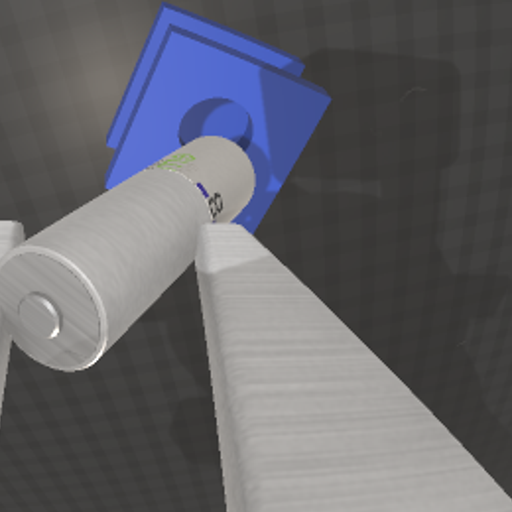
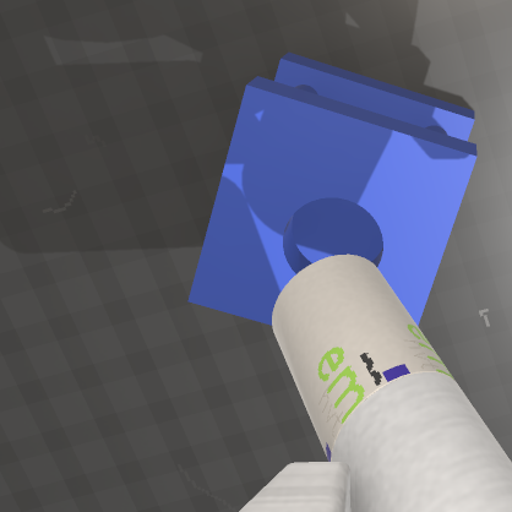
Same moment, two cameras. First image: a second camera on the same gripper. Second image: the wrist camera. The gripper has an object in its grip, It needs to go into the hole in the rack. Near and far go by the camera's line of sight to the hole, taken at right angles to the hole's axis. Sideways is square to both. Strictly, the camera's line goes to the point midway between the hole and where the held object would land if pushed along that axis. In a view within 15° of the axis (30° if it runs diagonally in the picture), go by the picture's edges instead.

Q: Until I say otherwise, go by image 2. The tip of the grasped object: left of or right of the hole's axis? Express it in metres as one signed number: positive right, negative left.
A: 0.002
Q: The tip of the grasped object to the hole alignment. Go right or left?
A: Left
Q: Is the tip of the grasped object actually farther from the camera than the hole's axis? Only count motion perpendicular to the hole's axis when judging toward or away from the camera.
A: No
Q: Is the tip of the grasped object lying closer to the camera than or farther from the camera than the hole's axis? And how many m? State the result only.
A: Closer, 0.001 m
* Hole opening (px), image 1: (216, 132)
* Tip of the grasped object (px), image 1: (215, 176)
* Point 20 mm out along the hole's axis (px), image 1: (233, 185)
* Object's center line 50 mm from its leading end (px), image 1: (44, 312)
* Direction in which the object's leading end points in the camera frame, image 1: [0.48, -0.38, 0.79]
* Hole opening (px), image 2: (333, 244)
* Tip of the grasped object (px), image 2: (329, 303)
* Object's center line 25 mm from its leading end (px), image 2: (416, 462)
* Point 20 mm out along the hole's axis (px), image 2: (302, 321)
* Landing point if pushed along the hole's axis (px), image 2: (350, 242)
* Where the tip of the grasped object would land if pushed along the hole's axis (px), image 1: (203, 133)
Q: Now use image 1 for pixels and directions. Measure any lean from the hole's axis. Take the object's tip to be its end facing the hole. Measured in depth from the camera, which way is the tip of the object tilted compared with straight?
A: Away from the camera
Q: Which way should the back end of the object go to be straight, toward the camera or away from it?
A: Away from the camera, by 21°.
